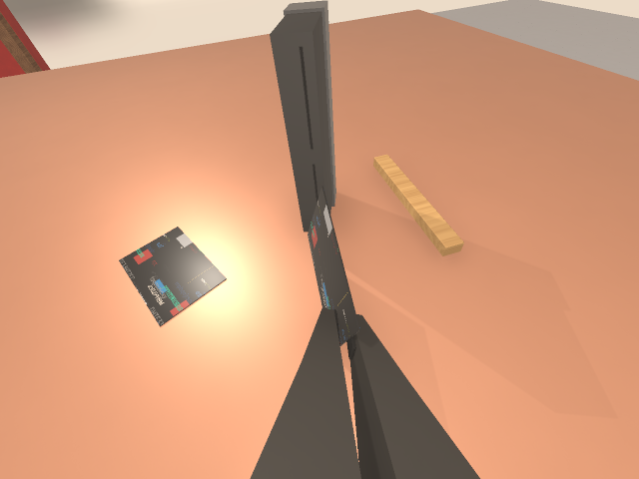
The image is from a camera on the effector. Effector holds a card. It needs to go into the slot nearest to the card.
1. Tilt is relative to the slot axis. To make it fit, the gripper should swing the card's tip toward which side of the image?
Right
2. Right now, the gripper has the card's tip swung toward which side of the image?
Left
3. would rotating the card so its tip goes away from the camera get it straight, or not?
yes
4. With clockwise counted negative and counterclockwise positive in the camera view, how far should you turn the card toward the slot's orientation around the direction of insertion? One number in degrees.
+15°
